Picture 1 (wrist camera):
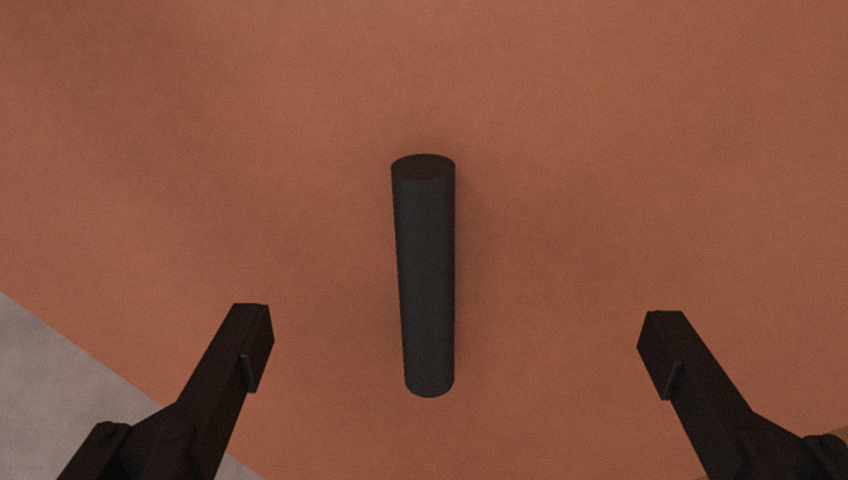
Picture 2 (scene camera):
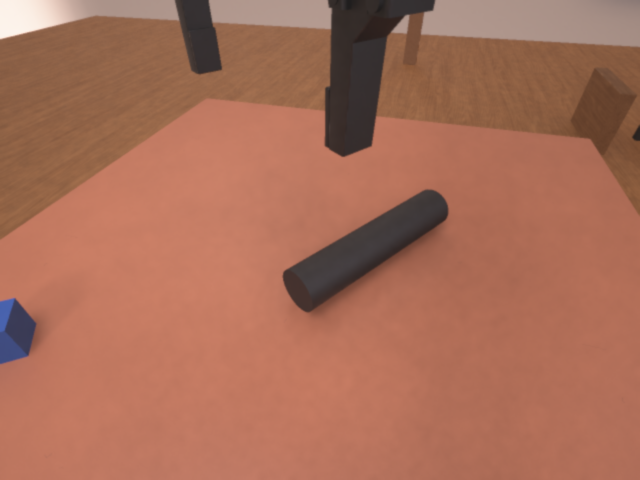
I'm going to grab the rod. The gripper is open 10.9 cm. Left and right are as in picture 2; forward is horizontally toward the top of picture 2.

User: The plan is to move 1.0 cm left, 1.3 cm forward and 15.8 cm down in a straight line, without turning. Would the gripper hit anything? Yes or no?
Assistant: Yes
